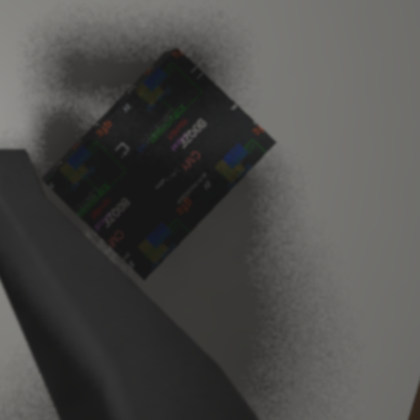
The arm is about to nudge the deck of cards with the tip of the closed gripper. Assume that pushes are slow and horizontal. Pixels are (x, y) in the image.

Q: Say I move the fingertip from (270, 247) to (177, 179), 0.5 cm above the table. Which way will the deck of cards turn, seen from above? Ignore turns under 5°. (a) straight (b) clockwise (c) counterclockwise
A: a

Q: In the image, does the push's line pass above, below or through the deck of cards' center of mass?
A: Through it
